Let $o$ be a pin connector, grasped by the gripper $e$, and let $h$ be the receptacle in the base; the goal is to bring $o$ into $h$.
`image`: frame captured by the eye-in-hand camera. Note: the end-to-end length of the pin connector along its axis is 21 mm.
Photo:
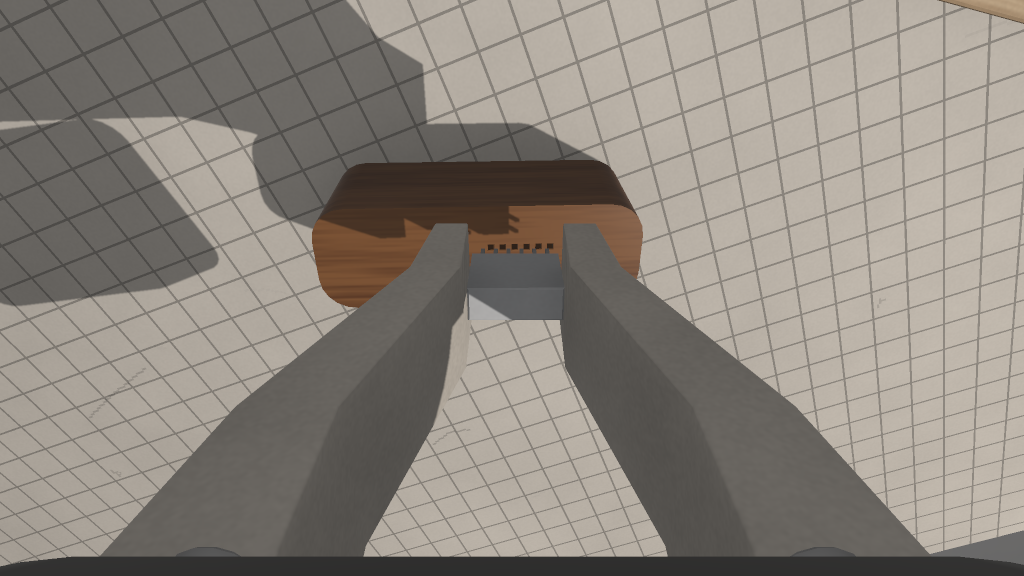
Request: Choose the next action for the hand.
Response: Tilt the pin connector's back end 6° to the far side, pivoting on its tip. Move the pin connector 1 mm right and 4 mm to the far side. Then slide it straight in.
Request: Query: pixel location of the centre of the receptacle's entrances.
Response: (520, 252)
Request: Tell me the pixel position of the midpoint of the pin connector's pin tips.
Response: (515, 256)
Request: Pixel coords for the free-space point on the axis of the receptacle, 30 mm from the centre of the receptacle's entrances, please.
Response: (529, 332)
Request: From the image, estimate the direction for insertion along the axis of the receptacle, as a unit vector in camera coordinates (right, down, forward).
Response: [-0.05, -0.51, 0.86]
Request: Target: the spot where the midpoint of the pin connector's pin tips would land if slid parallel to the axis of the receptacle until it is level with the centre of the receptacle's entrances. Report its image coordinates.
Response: (513, 238)
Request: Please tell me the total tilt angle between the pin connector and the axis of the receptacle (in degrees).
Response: 6°
